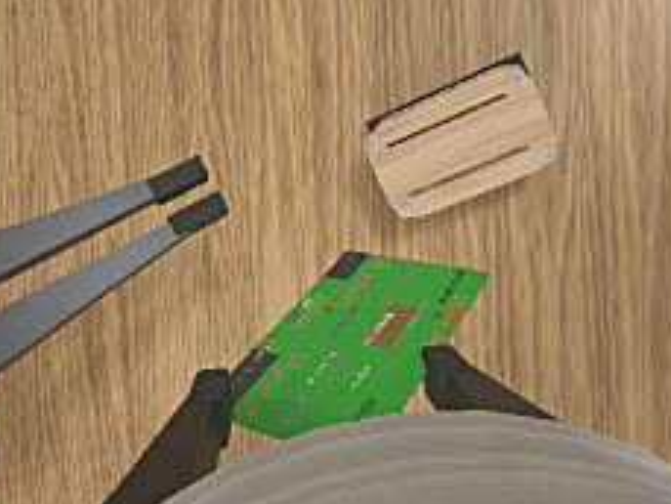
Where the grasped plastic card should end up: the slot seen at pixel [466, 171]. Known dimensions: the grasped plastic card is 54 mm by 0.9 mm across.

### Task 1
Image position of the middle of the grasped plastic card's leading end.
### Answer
[414, 261]

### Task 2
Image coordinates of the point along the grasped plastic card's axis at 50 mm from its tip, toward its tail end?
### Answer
[341, 351]

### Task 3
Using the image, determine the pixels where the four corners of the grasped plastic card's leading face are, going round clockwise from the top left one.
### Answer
[350, 250], [487, 271], [487, 273], [351, 252]

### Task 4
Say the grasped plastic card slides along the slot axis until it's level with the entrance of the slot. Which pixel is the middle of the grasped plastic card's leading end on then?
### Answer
[427, 199]

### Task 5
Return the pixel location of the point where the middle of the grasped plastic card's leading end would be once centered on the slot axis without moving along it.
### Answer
[467, 226]

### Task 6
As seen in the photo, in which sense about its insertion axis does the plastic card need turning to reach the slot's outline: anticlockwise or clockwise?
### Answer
anticlockwise

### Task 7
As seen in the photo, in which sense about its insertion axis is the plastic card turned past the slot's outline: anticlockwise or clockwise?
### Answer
clockwise

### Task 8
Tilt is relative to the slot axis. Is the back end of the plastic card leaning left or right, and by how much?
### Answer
Left, 21°

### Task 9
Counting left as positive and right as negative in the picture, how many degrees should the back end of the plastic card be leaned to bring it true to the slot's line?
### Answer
-21°

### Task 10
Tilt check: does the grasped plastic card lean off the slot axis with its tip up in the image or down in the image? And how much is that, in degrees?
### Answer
Up, 16°

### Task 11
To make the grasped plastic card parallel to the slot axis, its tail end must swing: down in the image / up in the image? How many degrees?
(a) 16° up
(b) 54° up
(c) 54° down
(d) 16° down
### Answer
a

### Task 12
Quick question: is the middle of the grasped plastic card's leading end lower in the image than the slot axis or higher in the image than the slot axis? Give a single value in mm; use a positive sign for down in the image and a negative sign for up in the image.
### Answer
13.8

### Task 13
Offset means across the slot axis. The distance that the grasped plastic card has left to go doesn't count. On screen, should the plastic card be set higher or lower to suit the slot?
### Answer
higher

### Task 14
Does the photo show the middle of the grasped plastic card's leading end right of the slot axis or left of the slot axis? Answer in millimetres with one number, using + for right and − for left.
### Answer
-16.5

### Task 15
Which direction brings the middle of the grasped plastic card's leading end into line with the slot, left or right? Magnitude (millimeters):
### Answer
Right, 16.5 mm
